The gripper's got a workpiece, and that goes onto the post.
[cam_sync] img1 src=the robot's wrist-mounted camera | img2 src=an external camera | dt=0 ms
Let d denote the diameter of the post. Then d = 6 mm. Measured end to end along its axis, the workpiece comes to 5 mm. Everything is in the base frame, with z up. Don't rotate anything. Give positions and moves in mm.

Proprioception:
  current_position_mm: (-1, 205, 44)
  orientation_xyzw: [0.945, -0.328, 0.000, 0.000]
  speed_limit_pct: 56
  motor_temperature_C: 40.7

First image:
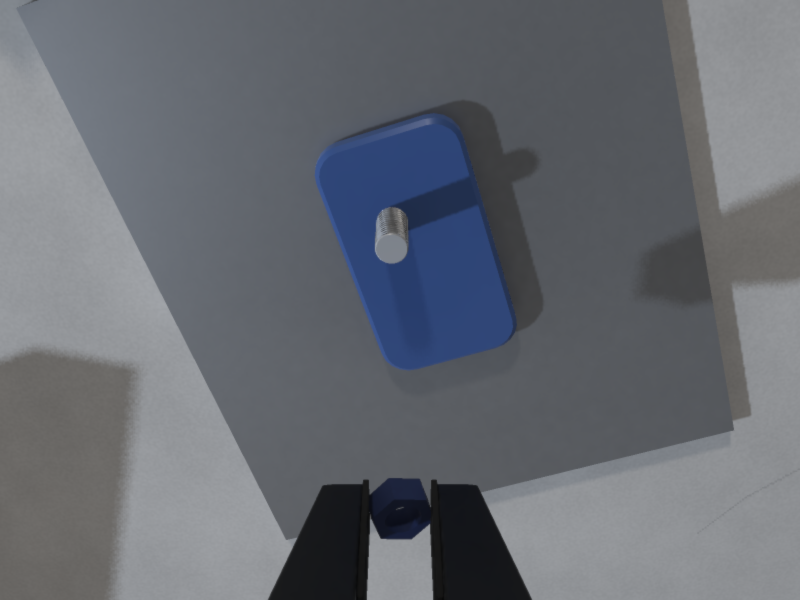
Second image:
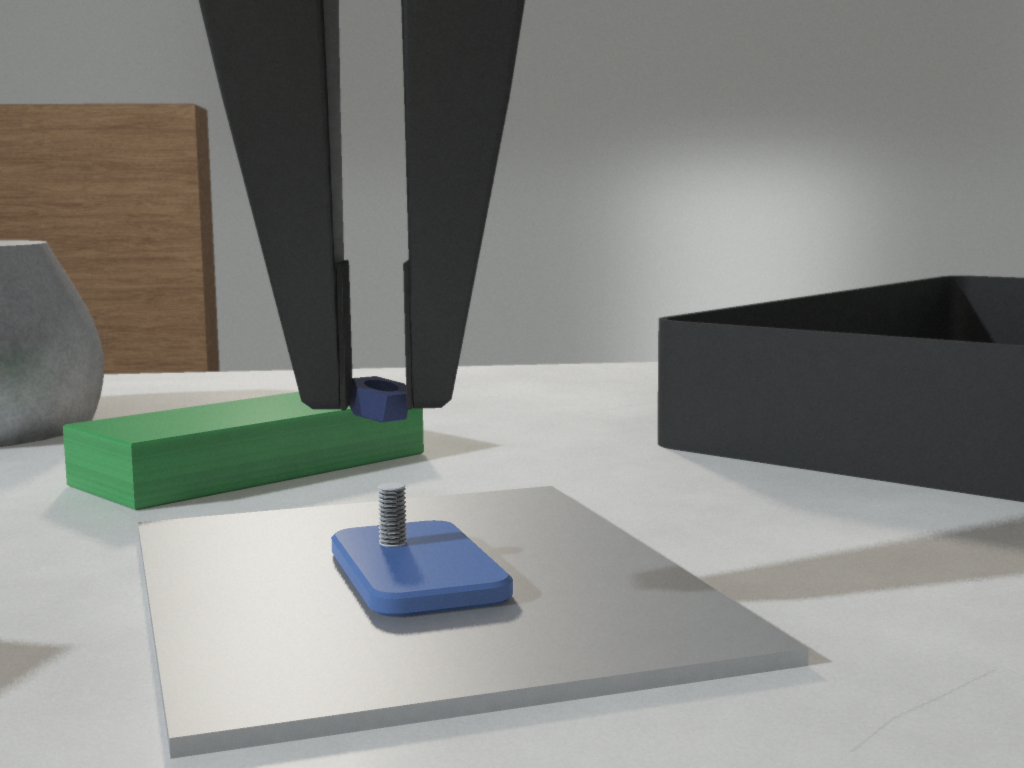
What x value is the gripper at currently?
-1
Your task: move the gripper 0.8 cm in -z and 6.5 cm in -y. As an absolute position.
(-1, 140, 36)
